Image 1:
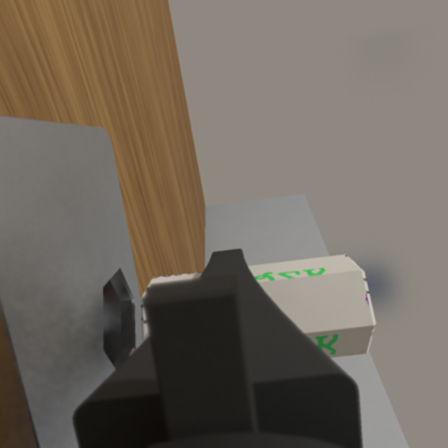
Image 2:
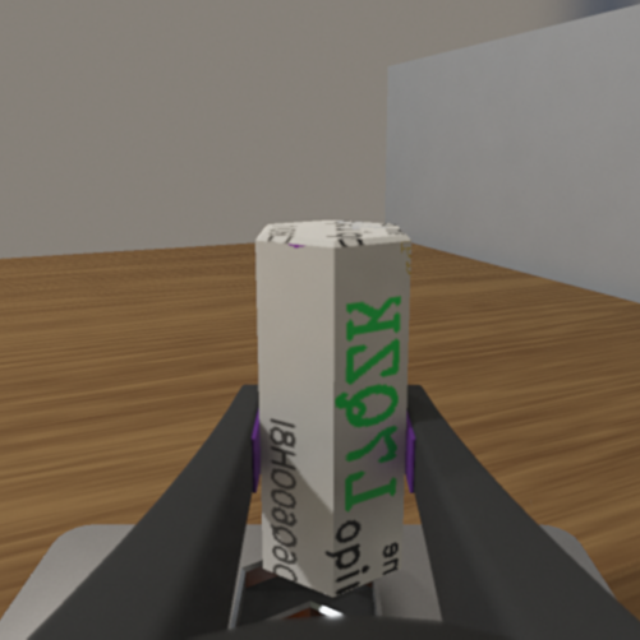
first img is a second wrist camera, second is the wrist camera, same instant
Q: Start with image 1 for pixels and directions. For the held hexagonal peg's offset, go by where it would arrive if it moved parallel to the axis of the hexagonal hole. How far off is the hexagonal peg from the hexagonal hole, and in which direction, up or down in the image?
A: 3.4 mm down
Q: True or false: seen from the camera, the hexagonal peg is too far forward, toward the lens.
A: False
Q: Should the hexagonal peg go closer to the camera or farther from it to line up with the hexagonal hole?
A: Closer
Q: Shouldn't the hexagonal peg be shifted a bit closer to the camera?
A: Yes
